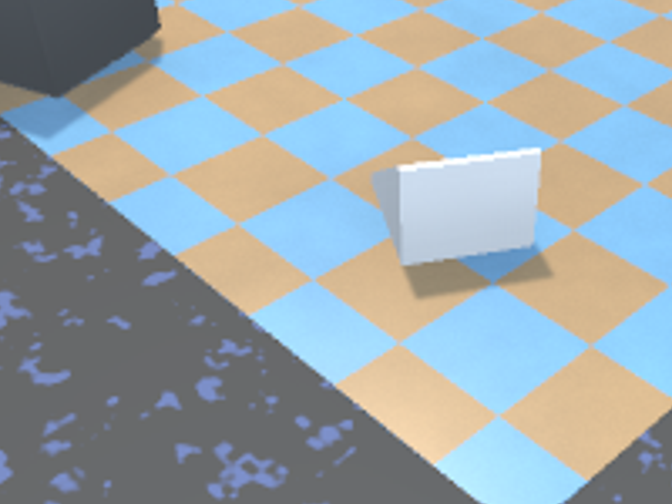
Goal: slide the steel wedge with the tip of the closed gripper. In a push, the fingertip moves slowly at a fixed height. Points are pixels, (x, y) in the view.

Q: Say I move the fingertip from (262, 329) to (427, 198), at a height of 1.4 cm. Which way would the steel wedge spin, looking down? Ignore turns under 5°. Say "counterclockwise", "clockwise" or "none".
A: none
